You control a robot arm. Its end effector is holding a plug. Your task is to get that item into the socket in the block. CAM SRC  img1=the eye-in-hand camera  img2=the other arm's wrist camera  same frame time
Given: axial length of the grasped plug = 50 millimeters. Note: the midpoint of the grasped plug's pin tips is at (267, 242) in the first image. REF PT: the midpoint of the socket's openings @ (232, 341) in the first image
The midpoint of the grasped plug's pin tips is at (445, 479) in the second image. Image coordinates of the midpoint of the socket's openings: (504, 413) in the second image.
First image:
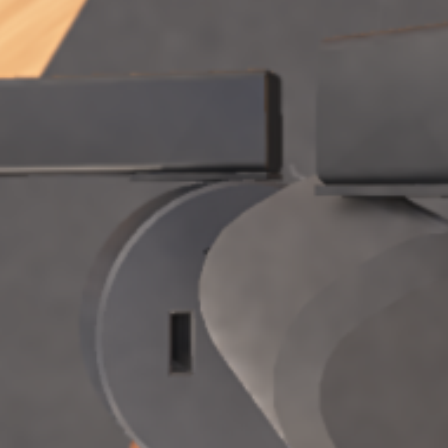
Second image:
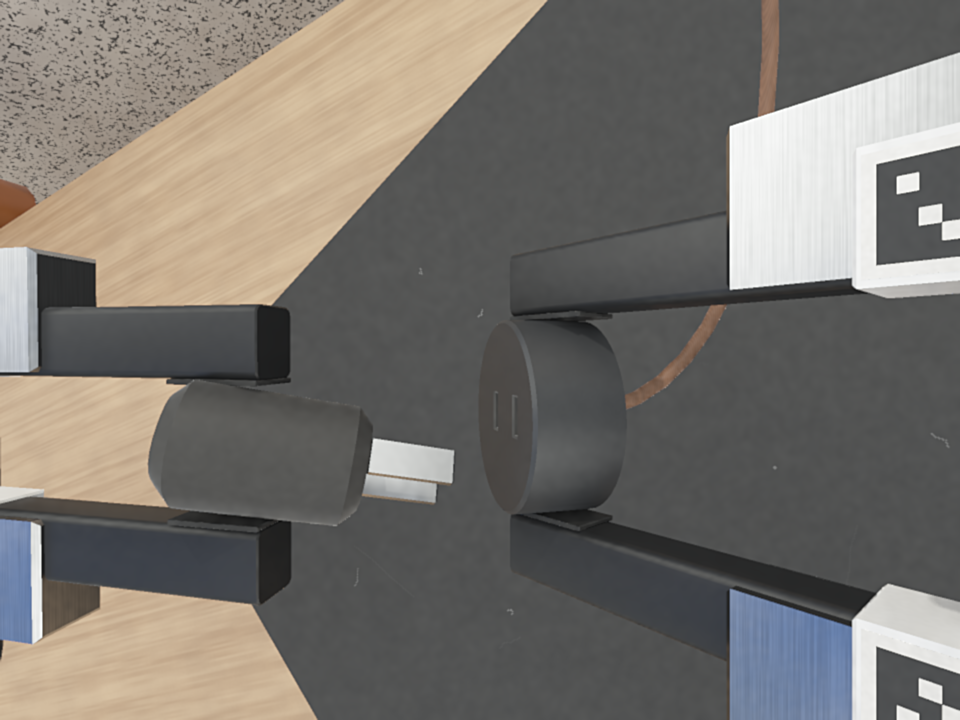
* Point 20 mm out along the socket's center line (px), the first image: (275, 361)
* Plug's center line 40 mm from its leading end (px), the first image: (386, 345)
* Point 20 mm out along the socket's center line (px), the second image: (403, 416)
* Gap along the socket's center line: 11.8 mm
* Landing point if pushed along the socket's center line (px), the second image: (502, 475)
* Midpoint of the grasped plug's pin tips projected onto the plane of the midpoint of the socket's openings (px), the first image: (242, 239)
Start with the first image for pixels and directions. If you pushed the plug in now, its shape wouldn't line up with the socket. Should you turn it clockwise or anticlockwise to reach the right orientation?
Turn it clockwise.
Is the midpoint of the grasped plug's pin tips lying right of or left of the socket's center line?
Right
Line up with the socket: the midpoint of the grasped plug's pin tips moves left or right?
Left
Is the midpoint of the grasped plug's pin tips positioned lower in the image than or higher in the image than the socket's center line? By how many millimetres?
Higher, 12.7 mm
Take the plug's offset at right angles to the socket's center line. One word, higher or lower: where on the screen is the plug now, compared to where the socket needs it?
higher
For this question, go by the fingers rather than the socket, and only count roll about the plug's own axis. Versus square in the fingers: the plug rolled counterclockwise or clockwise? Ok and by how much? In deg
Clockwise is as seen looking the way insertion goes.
Counterclockwise, 31.4 degrees
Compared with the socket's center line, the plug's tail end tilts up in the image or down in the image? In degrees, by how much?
Down, 10.8 degrees
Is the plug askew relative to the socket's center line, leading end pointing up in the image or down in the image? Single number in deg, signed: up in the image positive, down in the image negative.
+10.8
